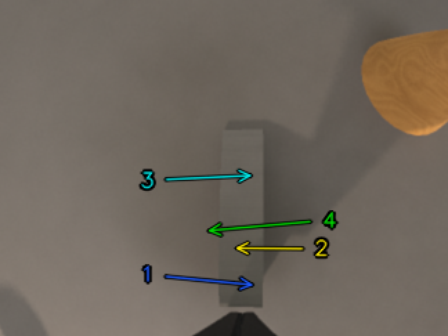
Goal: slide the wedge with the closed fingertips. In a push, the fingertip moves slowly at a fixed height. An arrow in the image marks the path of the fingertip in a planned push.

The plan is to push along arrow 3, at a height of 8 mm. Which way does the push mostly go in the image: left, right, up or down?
right

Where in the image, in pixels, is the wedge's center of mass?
[242, 233]

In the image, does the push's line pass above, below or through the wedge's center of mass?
Above it

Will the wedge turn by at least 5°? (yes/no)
yes
